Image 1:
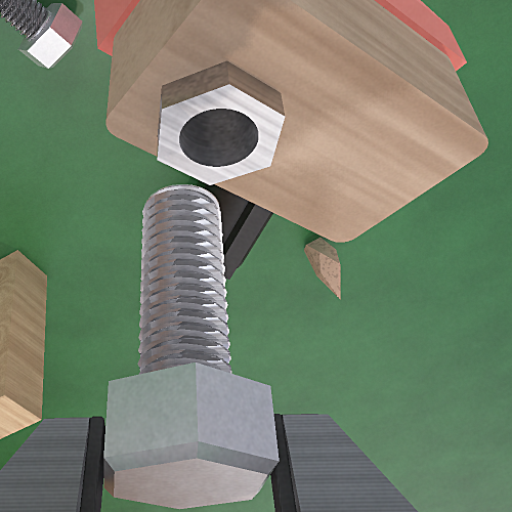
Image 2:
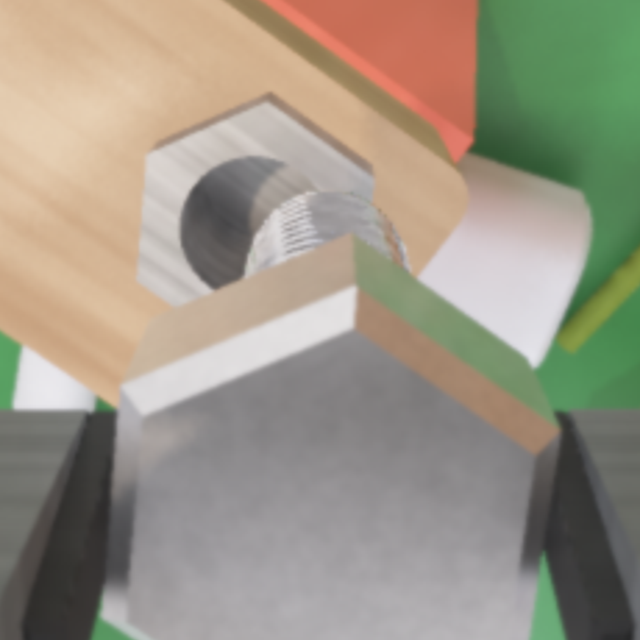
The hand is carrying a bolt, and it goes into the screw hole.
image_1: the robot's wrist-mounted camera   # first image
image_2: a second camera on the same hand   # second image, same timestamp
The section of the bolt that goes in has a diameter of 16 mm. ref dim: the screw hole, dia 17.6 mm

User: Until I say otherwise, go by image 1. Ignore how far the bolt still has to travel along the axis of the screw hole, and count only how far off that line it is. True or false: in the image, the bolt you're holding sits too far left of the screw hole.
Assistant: True
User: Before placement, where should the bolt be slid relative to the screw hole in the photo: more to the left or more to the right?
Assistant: It should be slid more to the right.
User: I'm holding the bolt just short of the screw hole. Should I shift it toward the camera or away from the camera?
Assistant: I should shift it toward the camera.
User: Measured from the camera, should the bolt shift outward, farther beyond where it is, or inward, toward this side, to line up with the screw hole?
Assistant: Inward
